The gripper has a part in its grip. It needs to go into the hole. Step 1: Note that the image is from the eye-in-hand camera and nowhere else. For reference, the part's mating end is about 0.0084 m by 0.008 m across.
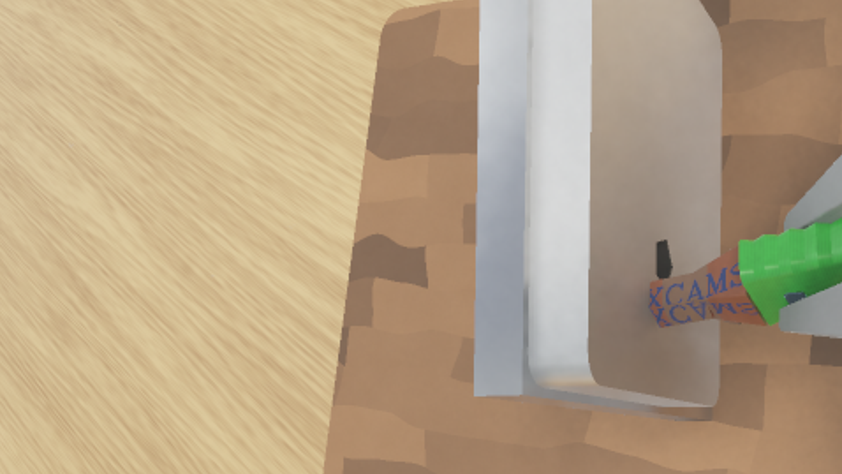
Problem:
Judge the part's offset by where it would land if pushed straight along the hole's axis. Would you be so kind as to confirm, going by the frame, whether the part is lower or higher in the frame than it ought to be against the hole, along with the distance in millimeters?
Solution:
Lower, 7 mm

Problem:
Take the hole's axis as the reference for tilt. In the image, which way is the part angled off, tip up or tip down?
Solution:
Tip down

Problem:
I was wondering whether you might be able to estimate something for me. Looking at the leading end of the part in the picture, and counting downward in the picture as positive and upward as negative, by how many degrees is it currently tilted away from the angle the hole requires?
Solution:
+6°

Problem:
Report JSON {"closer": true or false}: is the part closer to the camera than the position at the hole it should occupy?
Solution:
{"closer": true}

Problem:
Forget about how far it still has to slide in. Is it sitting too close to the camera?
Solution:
Yes

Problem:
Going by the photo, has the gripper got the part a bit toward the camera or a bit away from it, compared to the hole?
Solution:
A bit toward the camera, 6 mm.

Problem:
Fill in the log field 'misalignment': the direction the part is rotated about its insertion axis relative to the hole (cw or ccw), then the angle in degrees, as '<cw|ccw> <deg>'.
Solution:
cw 16

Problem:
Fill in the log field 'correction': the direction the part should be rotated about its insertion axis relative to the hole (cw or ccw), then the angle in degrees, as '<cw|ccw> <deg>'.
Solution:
ccw 16

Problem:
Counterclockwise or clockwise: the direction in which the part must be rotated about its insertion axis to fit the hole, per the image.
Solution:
counterclockwise
